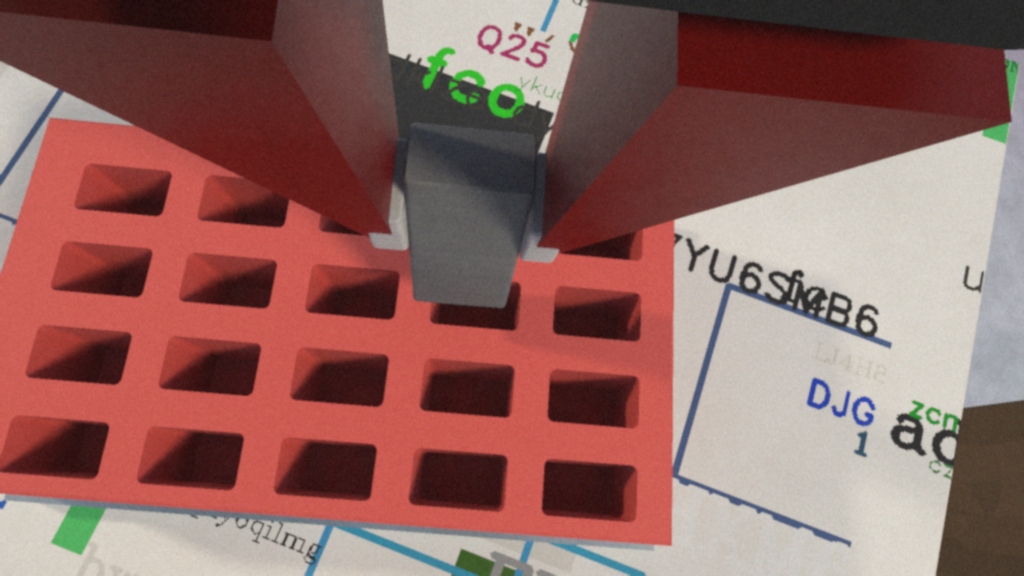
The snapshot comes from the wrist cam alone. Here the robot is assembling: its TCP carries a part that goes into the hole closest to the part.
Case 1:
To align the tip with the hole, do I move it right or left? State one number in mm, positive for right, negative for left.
4

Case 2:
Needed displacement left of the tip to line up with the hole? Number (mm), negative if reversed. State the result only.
-4

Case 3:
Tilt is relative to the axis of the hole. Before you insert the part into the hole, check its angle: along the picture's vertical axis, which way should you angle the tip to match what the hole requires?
Up

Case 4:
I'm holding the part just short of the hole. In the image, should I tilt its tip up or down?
Up

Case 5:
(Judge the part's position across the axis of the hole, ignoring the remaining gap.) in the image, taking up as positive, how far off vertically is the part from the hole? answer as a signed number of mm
+2 mm

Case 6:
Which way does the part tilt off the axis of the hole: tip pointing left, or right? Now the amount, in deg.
left, 3°

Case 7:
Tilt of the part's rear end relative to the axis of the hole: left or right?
right
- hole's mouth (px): [476, 302]
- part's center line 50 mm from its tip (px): [469, 182]
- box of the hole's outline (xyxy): [428, 274, 521, 331]
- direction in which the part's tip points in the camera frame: [-0.11, 0.40, 0.91]

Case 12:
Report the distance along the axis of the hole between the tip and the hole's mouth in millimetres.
Can't tell exactly from nearly end-on: probably 1 to 21 mm. A look from the side would settle it.
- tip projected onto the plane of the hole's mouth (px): [462, 295]
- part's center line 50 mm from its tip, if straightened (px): [456, 211]
